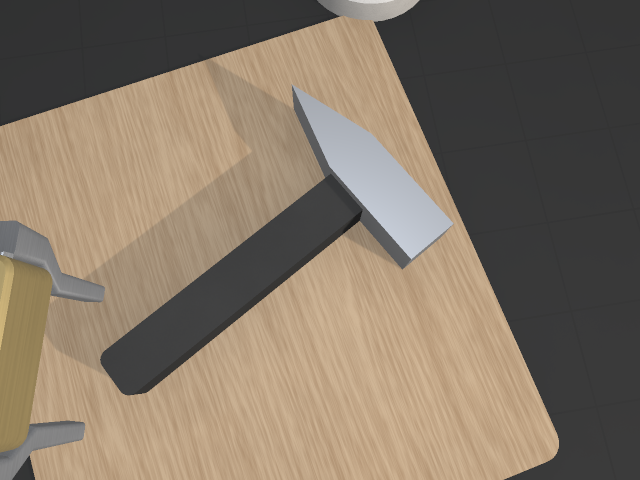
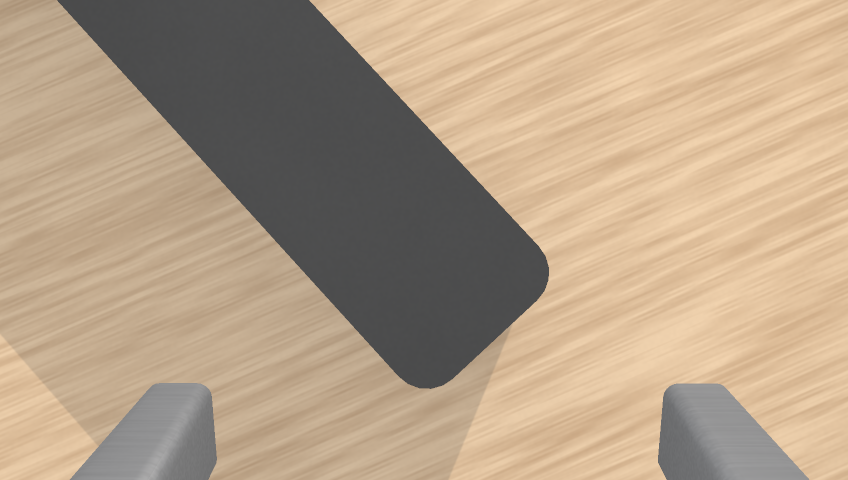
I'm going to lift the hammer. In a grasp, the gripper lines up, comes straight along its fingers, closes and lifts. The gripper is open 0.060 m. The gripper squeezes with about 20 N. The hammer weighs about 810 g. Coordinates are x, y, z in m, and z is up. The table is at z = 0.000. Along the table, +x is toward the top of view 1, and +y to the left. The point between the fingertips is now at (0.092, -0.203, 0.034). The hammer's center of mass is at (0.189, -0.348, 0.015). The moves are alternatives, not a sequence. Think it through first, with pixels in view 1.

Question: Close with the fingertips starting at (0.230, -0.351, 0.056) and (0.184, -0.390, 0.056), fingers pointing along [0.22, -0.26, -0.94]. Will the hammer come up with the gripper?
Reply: Open fingertips: (370, 95) and (447, 176)
Their height above the table: 0.056 m
Way in: clear.
Between the pads: nothing. They close 0.088 m to the side of it.
Answer: No

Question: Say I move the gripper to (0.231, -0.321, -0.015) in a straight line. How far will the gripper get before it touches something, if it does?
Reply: Path of the gripper's tip: (84, 360) to (314, 145)
Height above the table: 0.034 m to -0.015 m
After 0.031 m, a finger hits the hammer at (112, 380).
Answer: About 0.031 m
